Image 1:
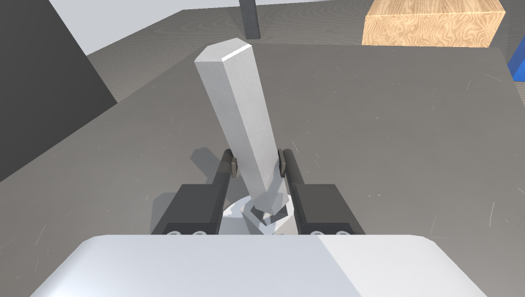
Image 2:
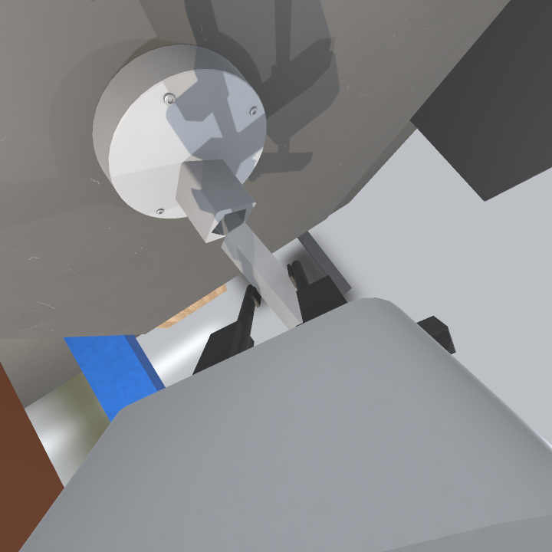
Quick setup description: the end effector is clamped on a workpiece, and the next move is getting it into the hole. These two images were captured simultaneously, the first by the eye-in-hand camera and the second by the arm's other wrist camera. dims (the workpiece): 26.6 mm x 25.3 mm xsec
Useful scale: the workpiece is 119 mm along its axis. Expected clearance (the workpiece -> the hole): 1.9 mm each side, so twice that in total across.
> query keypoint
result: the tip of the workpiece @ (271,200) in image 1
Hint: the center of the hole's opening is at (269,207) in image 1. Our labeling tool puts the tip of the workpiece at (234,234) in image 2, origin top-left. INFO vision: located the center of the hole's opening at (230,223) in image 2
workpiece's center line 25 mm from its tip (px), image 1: (265,180)
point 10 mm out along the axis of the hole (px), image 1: (268,200)
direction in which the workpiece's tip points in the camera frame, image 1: [0.23, 0.73, 0.64]
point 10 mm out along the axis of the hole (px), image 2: (237,233)
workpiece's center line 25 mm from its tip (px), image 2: (255,259)
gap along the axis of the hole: 8.9 mm
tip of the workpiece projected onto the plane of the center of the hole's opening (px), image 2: (227,225)
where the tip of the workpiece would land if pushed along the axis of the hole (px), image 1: (273,207)

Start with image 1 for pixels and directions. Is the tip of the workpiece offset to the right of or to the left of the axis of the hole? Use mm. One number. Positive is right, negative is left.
2.6

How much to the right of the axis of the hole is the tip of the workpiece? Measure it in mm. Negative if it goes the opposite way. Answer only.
2.6

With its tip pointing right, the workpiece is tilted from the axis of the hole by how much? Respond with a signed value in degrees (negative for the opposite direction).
4

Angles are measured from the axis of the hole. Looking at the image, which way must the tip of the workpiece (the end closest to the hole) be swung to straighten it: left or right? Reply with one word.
left

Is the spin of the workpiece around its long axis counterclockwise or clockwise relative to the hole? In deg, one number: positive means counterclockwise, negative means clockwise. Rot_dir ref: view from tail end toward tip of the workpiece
20

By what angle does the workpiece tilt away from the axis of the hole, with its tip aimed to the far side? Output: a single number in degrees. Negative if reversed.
-2
